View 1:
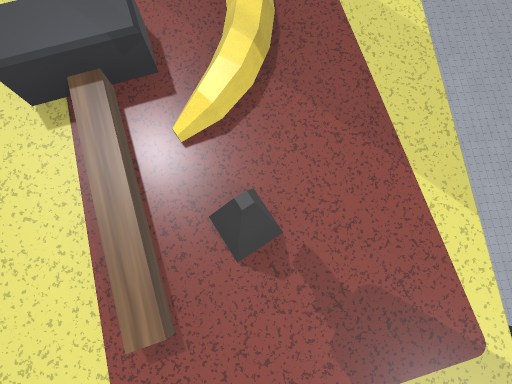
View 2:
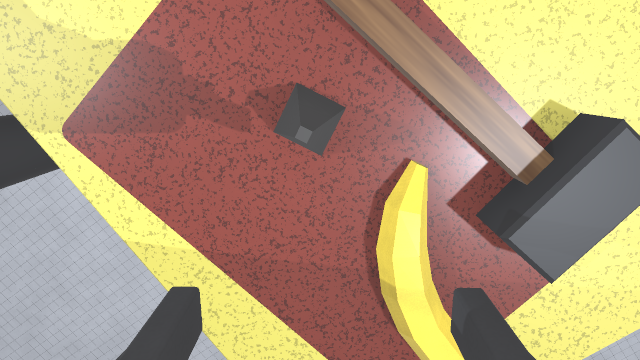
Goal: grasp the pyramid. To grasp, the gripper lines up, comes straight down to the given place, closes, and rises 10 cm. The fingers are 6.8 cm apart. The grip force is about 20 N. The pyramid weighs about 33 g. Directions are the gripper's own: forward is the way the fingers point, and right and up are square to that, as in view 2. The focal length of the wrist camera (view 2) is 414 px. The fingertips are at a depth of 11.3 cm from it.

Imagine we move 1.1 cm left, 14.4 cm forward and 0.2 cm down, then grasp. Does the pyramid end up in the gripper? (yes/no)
no
